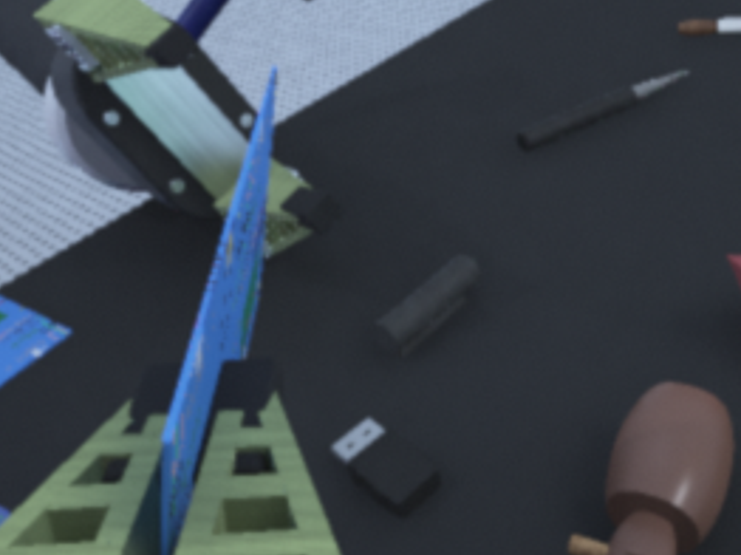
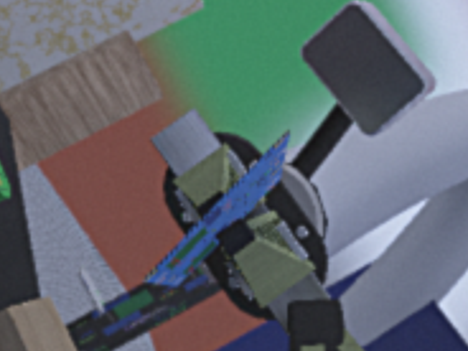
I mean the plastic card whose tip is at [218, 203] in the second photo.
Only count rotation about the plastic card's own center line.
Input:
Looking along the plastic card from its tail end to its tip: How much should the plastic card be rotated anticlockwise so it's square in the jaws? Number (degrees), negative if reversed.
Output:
11
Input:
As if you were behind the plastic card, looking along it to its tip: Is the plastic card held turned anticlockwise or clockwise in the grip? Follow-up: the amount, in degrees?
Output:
11 degrees clockwise
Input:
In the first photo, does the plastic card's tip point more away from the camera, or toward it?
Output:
Away
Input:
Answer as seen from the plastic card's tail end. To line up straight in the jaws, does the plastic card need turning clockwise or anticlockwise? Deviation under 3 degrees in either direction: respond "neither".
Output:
Anticlockwise
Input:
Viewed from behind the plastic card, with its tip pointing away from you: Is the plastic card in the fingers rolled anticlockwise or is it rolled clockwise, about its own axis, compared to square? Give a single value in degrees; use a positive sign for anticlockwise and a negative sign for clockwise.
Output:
-11
